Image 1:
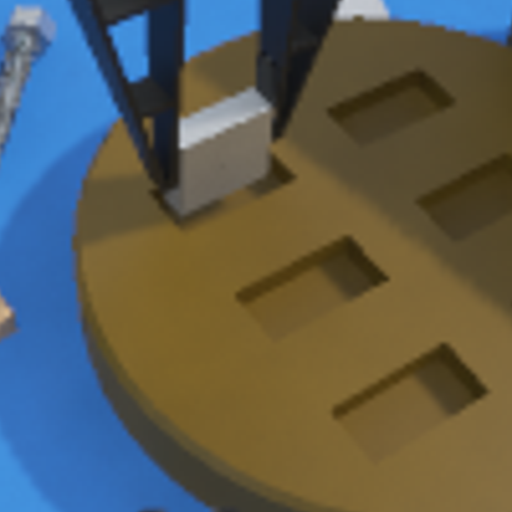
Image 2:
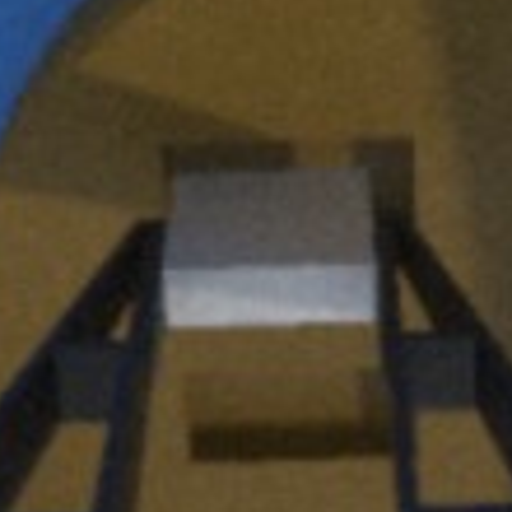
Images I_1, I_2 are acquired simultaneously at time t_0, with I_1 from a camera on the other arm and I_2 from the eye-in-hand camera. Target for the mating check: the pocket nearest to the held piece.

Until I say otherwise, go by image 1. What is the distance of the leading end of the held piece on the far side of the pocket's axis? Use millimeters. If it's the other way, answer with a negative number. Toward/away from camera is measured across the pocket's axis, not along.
-1.0
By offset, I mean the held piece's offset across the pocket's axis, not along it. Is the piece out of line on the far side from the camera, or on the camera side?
On the camera side, 1.0 mm.
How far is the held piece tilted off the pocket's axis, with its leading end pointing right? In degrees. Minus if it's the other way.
0
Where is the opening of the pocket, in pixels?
(223, 185)
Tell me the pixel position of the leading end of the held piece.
(215, 185)
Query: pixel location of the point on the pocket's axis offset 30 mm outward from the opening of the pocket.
(228, 88)
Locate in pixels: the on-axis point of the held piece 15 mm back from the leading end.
(217, 138)
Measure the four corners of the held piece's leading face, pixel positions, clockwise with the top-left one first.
(163, 195), (248, 155), (267, 175), (180, 216)
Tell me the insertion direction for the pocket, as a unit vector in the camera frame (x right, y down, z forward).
[-0.04, 0.50, 0.87]
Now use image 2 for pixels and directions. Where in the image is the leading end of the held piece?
(273, 197)
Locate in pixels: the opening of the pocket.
(290, 193)
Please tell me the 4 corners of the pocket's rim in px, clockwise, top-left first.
(160, 144), (414, 136), (415, 241), (170, 249)
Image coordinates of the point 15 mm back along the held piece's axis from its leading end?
(271, 264)
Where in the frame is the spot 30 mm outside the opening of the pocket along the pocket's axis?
(287, 336)
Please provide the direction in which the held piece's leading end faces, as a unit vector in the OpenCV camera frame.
[-0.01, -0.44, 0.90]
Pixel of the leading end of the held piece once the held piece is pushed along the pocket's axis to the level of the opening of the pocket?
(273, 193)
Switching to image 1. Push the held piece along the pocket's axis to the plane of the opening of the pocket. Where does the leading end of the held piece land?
(215, 188)
